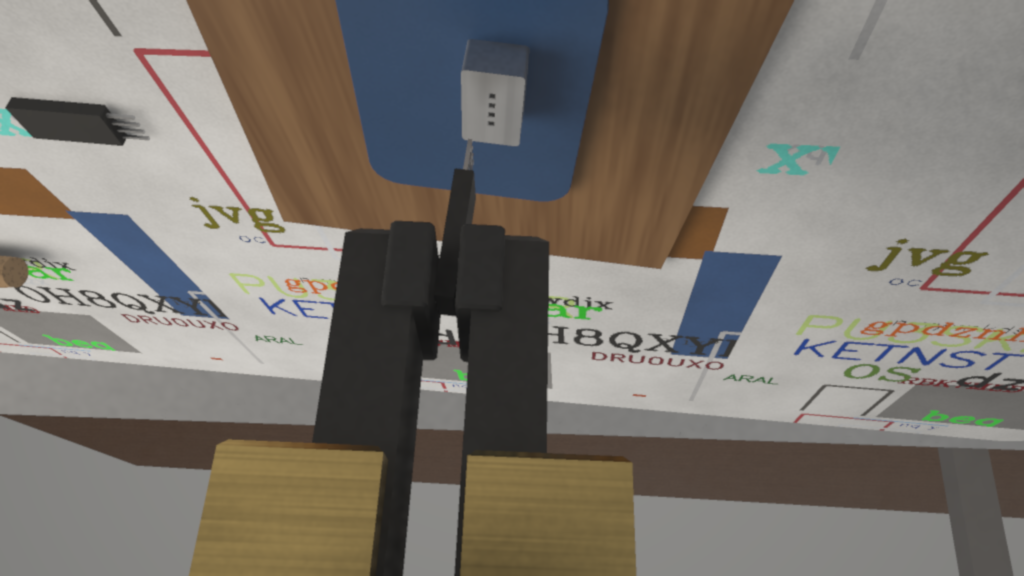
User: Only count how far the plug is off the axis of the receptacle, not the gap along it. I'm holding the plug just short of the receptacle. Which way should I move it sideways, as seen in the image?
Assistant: Right.
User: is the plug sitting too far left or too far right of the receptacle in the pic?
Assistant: too far left
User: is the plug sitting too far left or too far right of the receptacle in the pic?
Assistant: too far left
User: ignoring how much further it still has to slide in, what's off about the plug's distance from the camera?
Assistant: it's too far
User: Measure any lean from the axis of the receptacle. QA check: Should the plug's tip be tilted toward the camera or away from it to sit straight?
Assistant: The tip should be tilted 9.2° away from the camera.
